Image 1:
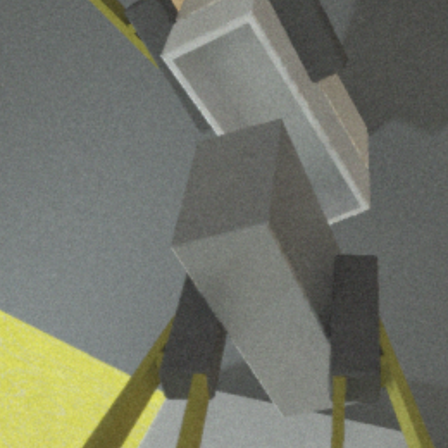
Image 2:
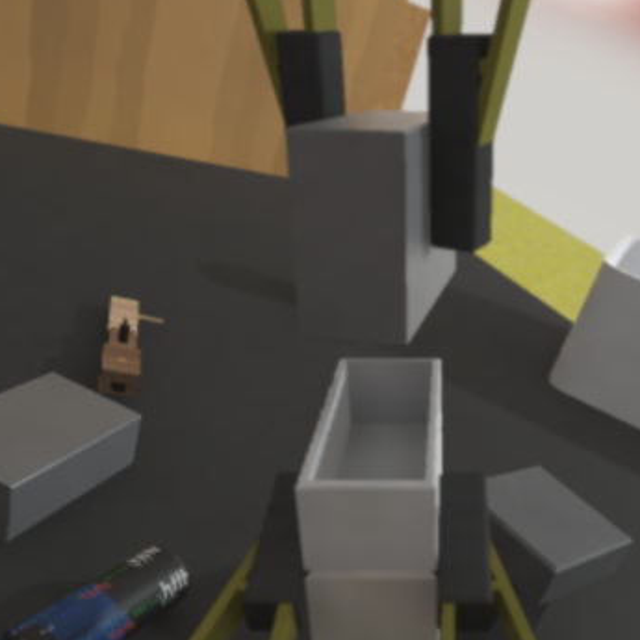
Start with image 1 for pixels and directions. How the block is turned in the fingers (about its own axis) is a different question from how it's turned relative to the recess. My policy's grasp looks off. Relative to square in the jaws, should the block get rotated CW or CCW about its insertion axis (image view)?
CW

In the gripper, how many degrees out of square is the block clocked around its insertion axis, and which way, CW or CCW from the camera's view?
18° CCW

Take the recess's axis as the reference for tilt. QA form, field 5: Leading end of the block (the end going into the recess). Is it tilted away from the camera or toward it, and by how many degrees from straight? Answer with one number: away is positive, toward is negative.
-2°

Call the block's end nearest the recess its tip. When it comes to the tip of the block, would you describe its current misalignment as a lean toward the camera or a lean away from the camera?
Toward

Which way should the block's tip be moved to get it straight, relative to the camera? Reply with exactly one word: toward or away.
away

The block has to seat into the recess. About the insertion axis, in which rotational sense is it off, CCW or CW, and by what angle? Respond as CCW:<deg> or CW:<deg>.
CW:9

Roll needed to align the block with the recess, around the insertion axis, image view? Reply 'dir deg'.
ccw 9

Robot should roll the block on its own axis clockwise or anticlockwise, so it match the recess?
anticlockwise

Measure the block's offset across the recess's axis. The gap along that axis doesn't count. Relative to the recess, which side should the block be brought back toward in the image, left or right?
Left

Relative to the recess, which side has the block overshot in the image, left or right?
Right

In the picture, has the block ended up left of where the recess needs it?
No

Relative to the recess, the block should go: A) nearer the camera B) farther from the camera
A
